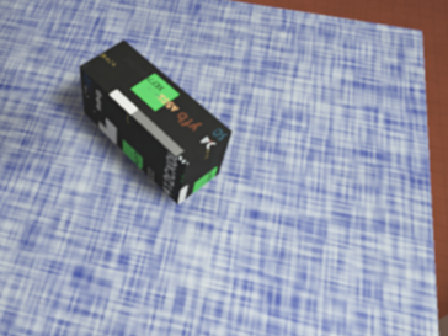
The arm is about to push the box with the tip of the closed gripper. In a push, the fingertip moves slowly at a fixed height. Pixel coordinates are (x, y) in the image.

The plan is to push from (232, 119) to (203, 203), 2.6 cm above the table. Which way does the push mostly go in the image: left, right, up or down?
down

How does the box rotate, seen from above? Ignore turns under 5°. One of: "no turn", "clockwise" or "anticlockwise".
clockwise
